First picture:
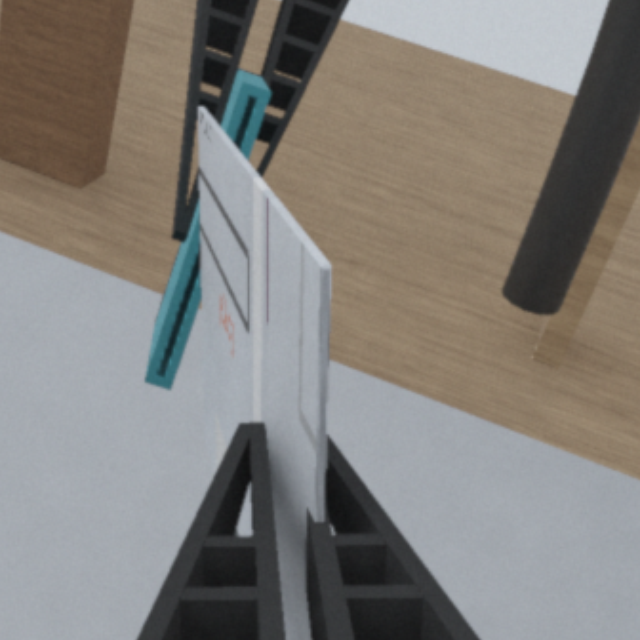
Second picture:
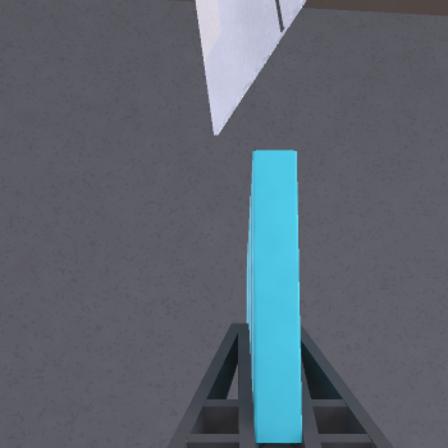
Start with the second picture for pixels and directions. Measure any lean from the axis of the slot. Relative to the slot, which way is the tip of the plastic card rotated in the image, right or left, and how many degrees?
Right, 8 degrees

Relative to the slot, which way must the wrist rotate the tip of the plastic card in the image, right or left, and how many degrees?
Left, 8 degrees

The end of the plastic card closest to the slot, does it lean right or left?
It leans right.
